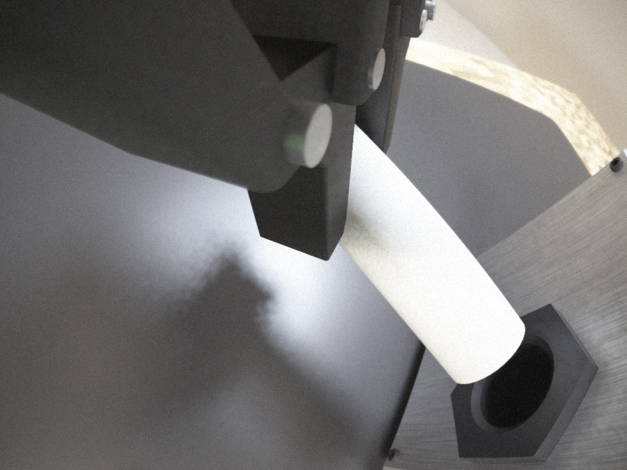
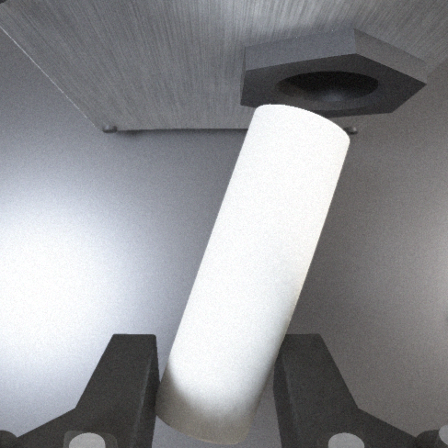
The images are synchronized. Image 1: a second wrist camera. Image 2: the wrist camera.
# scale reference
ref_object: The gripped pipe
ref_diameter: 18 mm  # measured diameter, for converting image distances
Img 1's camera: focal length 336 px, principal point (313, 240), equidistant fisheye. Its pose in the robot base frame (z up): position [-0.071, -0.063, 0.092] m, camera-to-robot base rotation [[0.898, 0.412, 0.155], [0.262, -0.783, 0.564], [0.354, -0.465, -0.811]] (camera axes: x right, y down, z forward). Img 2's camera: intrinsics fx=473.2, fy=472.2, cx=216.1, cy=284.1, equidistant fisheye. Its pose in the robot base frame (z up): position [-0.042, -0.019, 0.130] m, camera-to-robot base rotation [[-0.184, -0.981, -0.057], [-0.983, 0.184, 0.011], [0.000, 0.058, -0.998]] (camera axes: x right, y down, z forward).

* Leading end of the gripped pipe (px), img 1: (487, 350)
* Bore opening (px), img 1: (509, 382)
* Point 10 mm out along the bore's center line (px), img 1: (478, 362)
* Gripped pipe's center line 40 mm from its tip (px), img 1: (359, 196)
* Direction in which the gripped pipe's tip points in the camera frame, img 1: [0.64, 0.76, -0.13]
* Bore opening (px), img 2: (328, 92)
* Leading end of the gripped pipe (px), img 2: (301, 127)
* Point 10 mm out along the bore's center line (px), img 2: (331, 145)
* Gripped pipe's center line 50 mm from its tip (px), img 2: (210, 389)
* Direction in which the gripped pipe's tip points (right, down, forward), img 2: [0.33, -0.94, -0.04]
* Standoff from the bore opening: 6 mm
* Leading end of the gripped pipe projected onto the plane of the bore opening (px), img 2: (300, 94)
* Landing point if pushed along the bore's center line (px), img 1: (506, 362)
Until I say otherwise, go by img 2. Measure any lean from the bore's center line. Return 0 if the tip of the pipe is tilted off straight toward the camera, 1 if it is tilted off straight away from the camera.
1
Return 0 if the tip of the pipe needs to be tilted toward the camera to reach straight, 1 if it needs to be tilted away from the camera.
0
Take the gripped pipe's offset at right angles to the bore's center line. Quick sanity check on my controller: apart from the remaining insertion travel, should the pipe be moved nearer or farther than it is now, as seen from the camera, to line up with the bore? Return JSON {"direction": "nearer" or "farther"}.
{"direction": "nearer"}
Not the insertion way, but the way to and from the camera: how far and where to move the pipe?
1 mm closer to the camera
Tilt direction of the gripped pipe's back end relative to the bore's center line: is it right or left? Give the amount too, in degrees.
Left, 18 degrees
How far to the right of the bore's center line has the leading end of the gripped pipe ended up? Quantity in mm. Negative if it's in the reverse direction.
-5
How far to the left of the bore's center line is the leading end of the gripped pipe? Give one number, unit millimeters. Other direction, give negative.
5
